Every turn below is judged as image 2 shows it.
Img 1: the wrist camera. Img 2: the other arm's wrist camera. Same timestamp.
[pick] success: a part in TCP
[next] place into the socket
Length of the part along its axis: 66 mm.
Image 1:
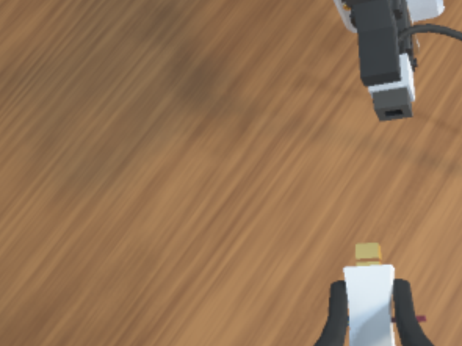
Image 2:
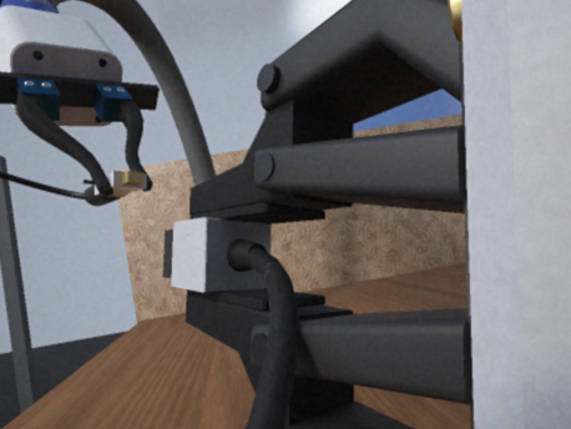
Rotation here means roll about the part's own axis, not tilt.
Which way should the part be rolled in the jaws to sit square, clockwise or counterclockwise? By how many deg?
Counterclockwise, 11°
